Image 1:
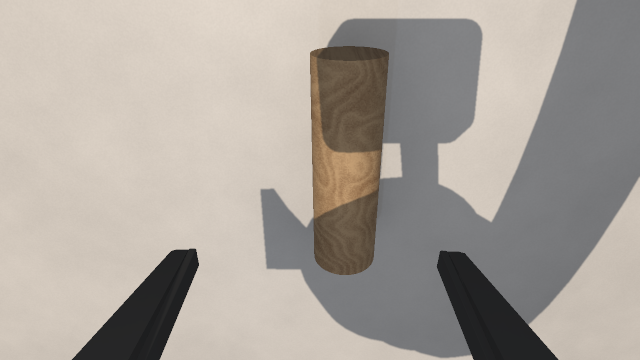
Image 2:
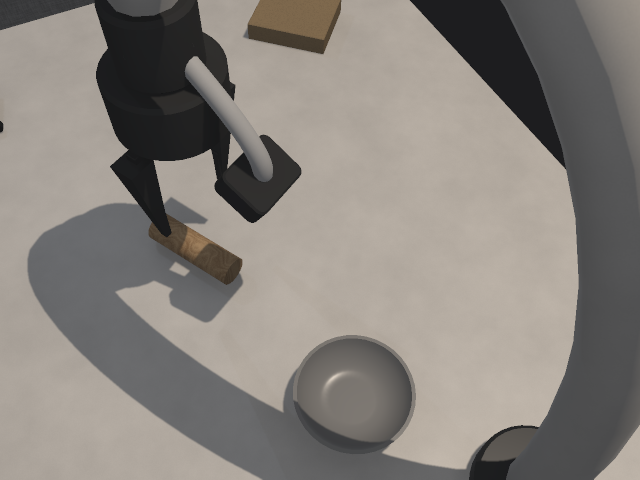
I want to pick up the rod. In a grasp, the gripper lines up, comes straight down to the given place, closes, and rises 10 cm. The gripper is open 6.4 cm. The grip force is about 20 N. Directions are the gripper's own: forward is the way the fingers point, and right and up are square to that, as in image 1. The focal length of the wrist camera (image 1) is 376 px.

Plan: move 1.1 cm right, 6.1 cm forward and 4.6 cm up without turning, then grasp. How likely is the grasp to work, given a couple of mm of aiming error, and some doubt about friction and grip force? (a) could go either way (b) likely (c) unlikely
c
